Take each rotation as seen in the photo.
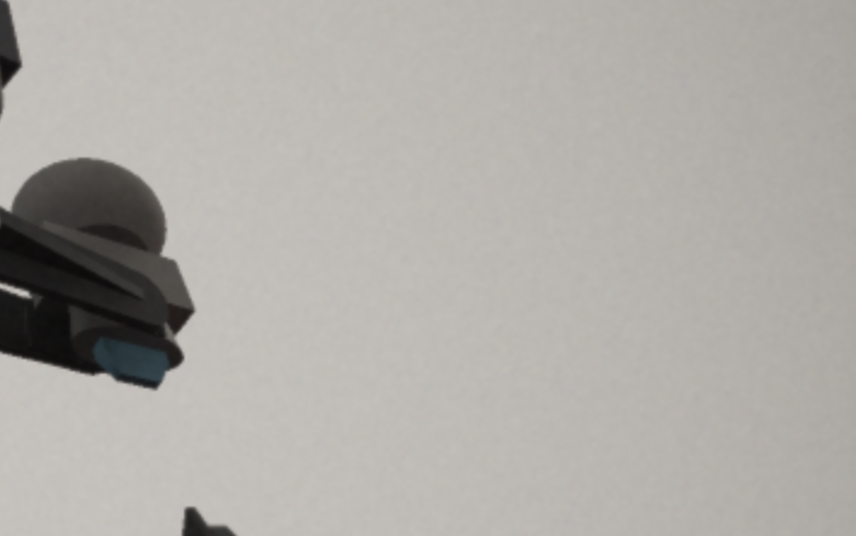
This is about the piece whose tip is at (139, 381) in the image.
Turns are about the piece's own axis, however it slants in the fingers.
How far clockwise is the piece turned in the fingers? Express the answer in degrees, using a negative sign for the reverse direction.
-8
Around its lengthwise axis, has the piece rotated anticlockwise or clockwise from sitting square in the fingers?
Anticlockwise
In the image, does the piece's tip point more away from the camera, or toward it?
Toward
